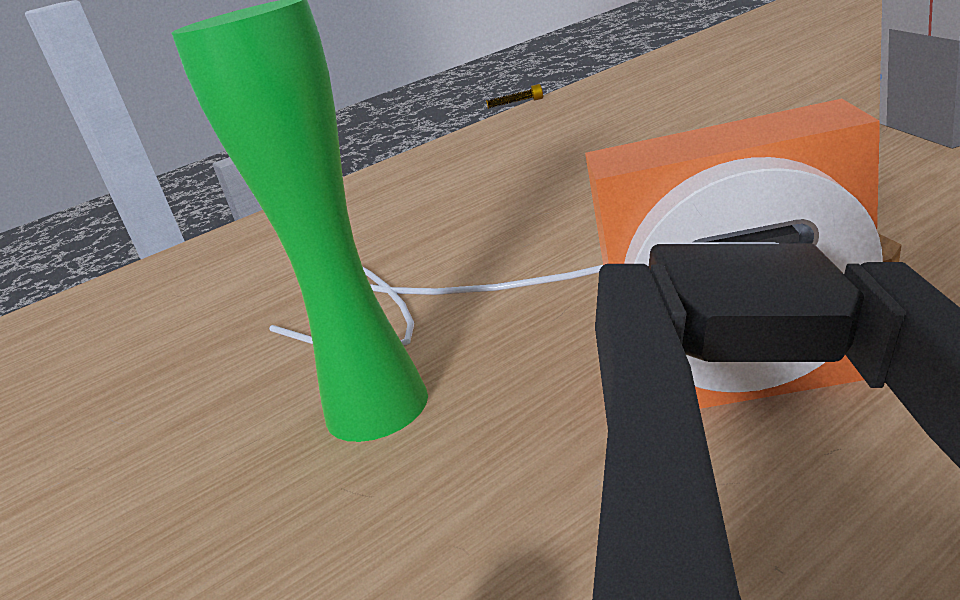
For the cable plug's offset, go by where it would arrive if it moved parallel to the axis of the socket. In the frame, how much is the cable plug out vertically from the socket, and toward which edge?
3 mm, toward the top edge
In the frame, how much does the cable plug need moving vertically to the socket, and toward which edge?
3 mm, toward the bottom edge
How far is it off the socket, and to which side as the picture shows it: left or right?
9 mm to the left
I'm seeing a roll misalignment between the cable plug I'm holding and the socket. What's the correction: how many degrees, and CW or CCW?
12° CCW
